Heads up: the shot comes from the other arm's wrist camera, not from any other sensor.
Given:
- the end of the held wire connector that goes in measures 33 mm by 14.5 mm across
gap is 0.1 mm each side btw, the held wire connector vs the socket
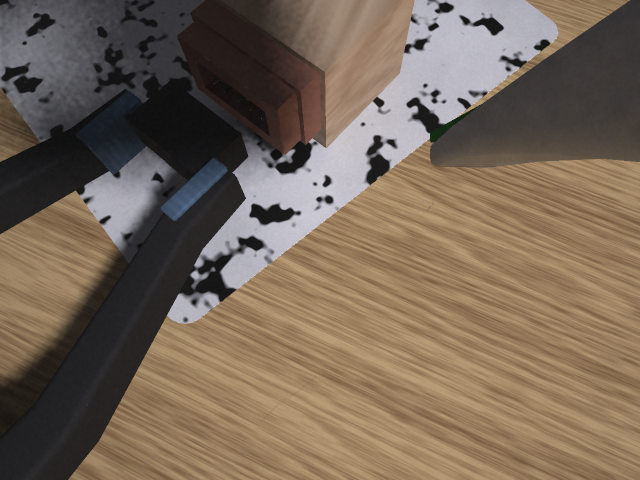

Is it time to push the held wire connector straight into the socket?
Yes. It's lined up and straight, so push it straight in.
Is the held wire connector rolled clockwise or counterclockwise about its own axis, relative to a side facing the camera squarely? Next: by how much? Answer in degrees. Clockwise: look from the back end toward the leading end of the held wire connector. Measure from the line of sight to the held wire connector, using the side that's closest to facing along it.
Counterclockwise, 34°
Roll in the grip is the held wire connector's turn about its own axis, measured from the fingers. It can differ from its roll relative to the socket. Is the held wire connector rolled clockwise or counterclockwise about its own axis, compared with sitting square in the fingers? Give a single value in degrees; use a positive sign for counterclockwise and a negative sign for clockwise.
-3
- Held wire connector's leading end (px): (210, 118)
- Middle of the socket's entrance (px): (232, 98)
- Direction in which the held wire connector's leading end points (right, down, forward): [0.65, -0.71, 0.26]
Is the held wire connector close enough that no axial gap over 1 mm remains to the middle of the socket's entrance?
No
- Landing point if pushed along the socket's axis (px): (233, 98)
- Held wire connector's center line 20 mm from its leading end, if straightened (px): (168, 157)
